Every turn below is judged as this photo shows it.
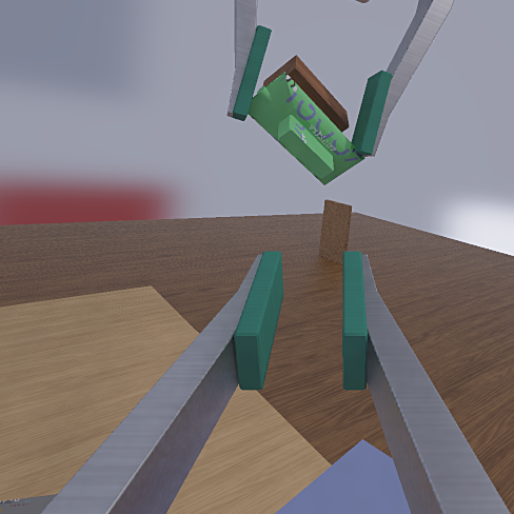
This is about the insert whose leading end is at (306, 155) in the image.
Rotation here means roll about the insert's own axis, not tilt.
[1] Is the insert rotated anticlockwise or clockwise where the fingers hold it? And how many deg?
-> clockwise, 30°

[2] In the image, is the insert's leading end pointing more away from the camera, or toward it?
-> toward
